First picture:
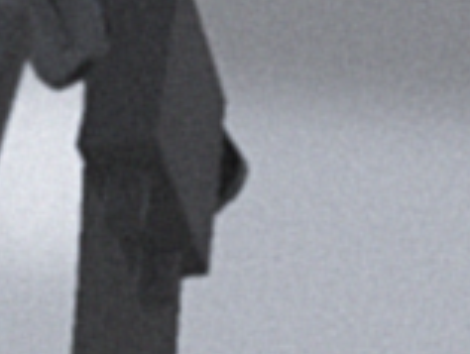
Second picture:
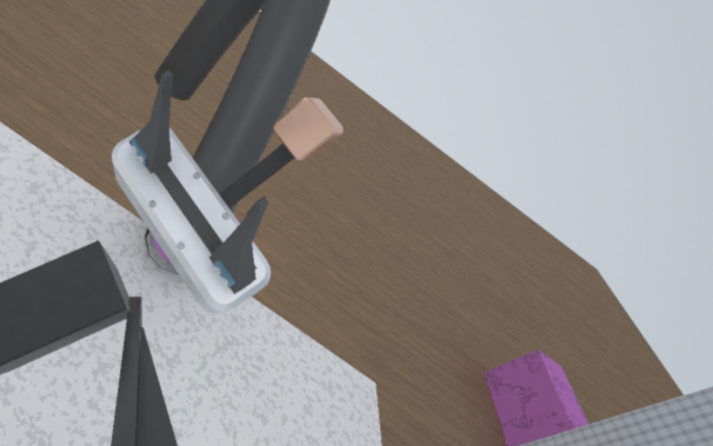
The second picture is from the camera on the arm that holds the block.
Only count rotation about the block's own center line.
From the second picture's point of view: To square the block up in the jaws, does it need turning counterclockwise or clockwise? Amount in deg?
Clockwise, 23.7°

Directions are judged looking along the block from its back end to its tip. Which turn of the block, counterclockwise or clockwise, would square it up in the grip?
Clockwise
